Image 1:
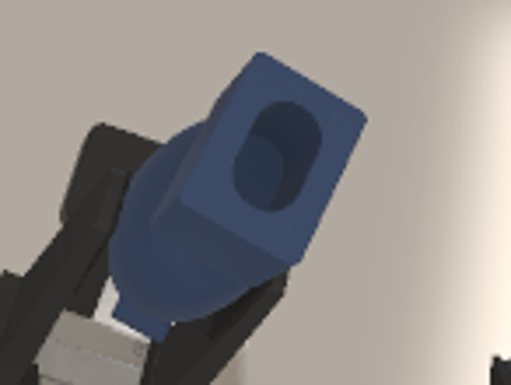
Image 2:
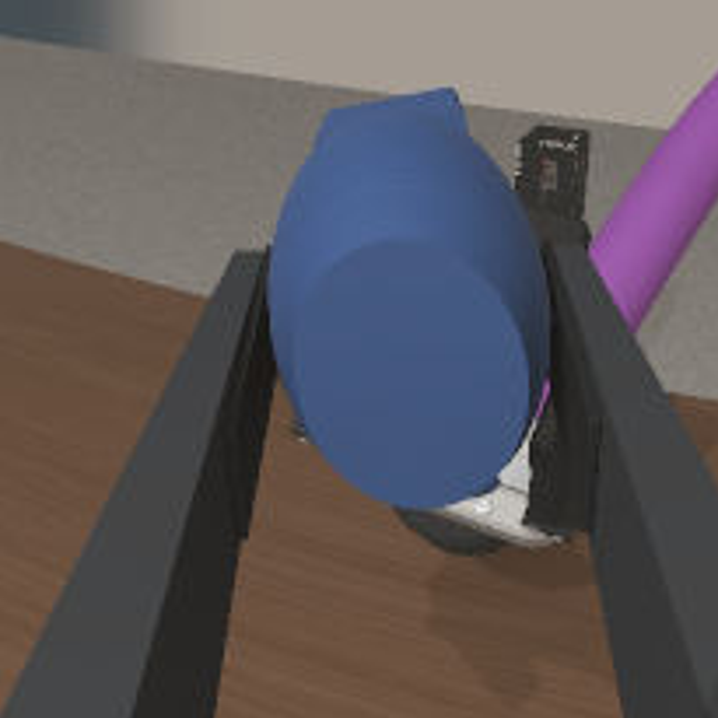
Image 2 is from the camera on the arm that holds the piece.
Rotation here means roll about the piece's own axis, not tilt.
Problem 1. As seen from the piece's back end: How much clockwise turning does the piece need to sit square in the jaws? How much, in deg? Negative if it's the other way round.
10
